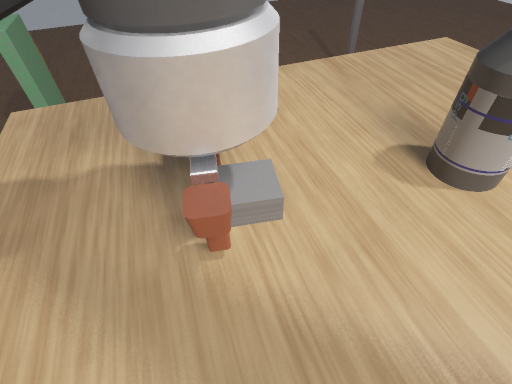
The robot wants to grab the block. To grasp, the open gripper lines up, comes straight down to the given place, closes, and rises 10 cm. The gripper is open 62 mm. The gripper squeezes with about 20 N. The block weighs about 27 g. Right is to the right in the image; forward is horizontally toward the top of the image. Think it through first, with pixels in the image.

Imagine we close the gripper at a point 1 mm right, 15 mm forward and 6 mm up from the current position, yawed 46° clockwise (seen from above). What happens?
Open fingertips: (183, 203) and (247, 151)
Their height above the table: 16 mm
Way in: clear.
The fingers overlap it by 5 mm from their tips.
They meet a corner or a slope.
That's too steep for friction to hold.
Answer: It slips out as the fingers close.
